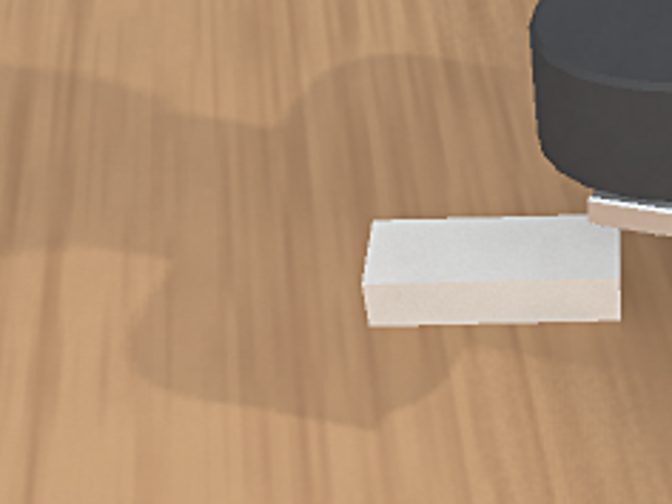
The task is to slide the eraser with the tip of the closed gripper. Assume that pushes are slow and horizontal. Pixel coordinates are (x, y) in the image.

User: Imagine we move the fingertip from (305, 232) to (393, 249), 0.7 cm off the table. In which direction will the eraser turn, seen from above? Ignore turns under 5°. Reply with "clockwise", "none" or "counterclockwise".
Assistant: none
